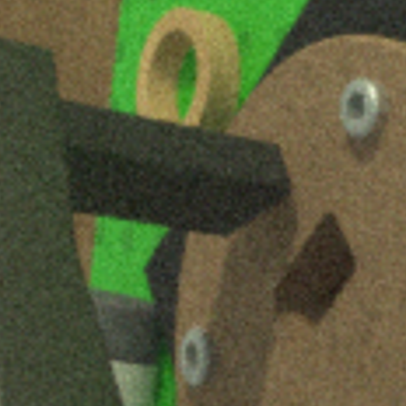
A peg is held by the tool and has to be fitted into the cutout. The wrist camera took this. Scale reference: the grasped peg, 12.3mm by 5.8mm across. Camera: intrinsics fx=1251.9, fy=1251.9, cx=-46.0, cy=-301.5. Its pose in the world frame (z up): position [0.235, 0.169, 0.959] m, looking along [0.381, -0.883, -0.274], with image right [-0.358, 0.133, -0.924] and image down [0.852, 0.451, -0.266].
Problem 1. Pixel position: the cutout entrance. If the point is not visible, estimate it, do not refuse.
[313, 280]
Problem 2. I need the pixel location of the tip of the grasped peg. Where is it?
[256, 192]
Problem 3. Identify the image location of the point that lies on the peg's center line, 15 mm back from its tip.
[151, 172]
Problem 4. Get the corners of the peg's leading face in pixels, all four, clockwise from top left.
[221, 194], [281, 151], [292, 189], [231, 231]
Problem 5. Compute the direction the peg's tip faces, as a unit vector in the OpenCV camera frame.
[0.86, 0.30, 0.41]
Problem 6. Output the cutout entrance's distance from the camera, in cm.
15.2 cm
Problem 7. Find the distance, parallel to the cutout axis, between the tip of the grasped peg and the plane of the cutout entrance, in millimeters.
2.2 mm
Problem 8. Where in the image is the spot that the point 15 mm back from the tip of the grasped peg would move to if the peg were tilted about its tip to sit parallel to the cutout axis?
[140, 170]
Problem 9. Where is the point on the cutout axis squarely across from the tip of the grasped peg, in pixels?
[295, 277]
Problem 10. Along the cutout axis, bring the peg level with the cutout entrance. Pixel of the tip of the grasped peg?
[272, 195]
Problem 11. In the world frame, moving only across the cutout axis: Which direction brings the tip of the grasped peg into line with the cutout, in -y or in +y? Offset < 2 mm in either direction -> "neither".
+y
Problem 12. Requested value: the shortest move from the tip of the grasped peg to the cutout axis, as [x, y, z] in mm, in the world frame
[-0.3, 11.6, 0.0]
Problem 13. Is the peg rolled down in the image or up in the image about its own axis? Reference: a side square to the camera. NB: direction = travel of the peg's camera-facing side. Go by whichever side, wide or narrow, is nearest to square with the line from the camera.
up
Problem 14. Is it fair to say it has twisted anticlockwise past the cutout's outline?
No
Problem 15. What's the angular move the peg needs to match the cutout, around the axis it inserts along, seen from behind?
15 degrees counterclockwise
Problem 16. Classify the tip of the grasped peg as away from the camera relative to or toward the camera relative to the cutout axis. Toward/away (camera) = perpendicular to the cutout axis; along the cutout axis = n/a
away
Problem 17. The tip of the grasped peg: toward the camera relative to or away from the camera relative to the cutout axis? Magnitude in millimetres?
away, 8.5 mm
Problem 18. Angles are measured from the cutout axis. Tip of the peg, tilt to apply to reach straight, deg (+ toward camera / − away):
9°
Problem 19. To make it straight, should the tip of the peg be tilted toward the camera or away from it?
The tip should be tilted 9° toward the camera.
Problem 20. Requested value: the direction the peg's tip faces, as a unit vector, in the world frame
[0.11, -0.11, -0.99]
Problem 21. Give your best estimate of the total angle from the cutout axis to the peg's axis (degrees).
9°
